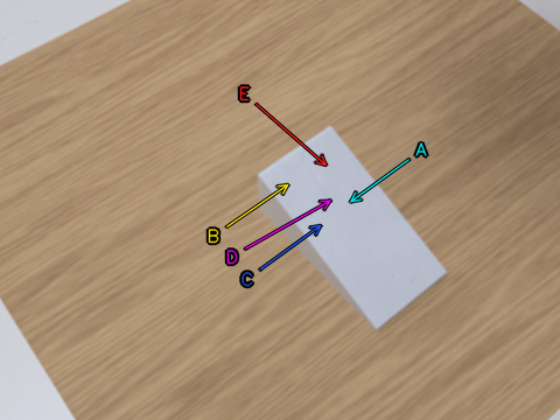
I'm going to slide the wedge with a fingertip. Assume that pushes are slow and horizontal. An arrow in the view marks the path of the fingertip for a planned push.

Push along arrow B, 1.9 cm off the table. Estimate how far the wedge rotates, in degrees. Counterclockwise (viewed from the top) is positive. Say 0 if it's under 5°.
-21
